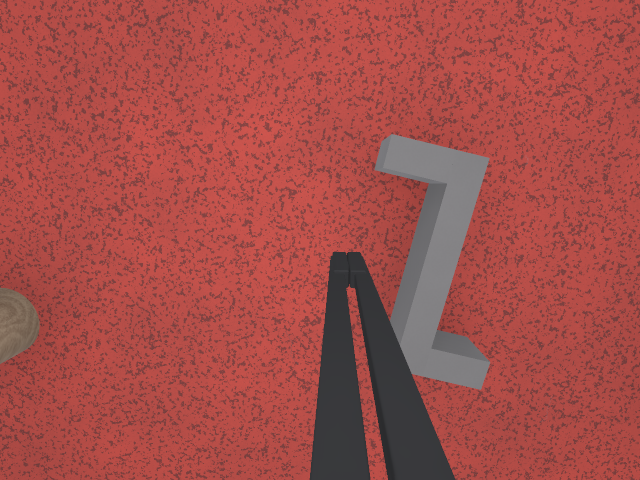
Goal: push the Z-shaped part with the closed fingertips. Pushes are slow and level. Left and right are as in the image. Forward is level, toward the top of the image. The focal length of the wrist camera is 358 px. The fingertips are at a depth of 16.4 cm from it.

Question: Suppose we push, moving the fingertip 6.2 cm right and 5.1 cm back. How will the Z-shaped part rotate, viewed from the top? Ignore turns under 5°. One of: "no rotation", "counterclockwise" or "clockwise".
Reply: counterclockwise
